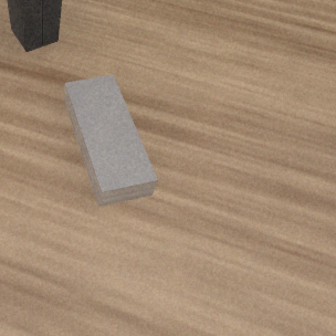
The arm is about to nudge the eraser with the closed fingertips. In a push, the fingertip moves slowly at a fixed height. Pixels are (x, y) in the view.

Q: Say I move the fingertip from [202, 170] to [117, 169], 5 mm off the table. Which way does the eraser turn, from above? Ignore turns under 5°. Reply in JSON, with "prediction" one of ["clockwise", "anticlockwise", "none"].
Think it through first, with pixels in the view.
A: In the view, it goes mostly left.
The center of mass is at [106, 136].
The push's line passes below the center of mass.
Pushing left, below the center of mass, turns it clockwise.
Answer: {"prediction": "clockwise"}
